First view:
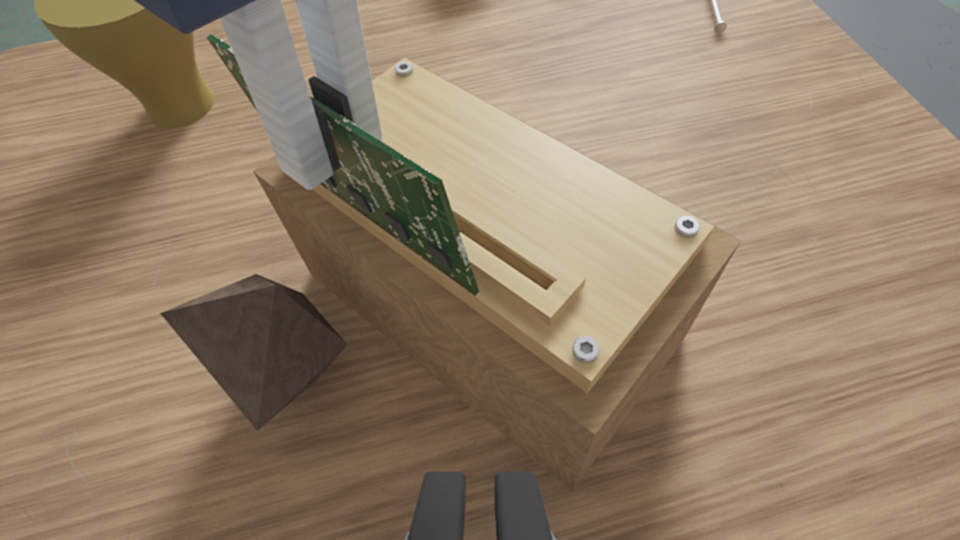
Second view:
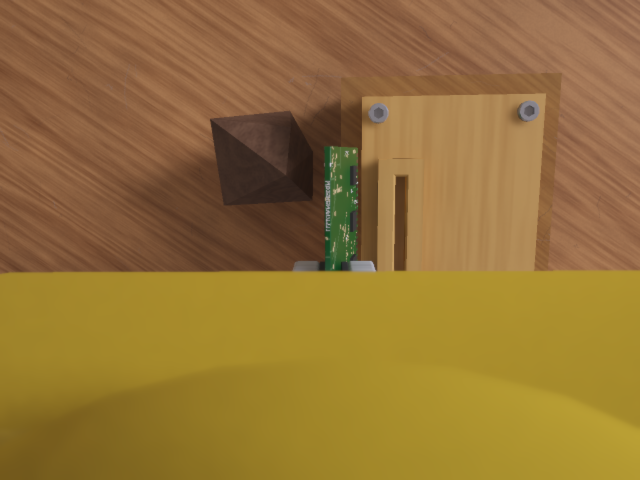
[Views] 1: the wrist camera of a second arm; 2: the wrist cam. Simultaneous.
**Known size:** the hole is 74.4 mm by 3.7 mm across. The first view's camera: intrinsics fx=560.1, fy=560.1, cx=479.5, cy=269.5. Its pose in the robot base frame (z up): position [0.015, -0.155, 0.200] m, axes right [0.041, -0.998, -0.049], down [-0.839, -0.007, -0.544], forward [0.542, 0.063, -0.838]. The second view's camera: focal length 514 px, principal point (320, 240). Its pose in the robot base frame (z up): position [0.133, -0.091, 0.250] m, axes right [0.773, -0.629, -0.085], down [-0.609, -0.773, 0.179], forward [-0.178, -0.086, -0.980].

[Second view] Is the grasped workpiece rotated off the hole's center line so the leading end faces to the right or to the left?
Right
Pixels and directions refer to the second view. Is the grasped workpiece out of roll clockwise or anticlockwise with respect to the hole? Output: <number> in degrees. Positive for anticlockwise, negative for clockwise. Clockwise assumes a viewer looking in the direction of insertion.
0
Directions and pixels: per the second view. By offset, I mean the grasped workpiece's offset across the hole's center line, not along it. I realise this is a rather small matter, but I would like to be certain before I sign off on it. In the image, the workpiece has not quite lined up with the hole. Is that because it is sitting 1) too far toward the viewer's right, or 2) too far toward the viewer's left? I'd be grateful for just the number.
2
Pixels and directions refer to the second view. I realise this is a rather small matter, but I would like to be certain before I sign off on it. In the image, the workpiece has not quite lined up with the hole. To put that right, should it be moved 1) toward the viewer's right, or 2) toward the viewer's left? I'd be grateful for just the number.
1
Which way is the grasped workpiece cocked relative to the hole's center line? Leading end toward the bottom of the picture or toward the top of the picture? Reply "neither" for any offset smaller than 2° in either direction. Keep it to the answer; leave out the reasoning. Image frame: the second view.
neither
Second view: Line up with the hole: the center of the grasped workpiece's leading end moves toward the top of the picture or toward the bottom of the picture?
Down
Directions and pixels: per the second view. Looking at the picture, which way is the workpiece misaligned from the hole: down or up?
Up
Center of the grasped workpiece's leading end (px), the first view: (378, 223)
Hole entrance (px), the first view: (444, 213)
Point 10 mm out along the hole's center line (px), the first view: (440, 190)
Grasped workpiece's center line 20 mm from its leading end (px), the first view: (354, 179)
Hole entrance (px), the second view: (399, 285)
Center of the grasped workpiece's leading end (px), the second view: (355, 256)
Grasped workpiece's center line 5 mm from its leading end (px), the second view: (353, 259)
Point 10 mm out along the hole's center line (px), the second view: (401, 293)
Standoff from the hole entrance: 0.0023 m
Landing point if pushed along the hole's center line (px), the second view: (355, 254)
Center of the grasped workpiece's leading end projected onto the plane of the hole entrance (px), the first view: (380, 228)
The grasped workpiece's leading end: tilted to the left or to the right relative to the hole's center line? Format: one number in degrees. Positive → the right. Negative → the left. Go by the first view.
6
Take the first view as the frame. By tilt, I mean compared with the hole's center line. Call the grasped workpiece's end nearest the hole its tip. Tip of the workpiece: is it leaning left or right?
Right.
